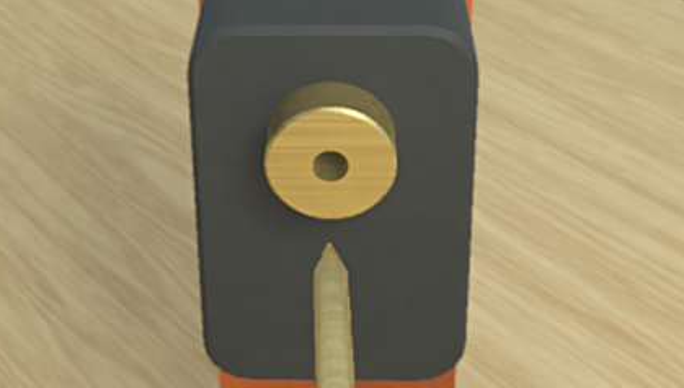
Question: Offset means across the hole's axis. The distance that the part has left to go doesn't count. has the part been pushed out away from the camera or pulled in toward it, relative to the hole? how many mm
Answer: pulled in toward the camera, 4 mm
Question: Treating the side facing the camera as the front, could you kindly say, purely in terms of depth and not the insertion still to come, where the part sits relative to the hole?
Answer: In front of it
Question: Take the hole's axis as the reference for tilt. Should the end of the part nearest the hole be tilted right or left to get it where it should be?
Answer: right
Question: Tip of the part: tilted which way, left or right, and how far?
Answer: 2° to the left
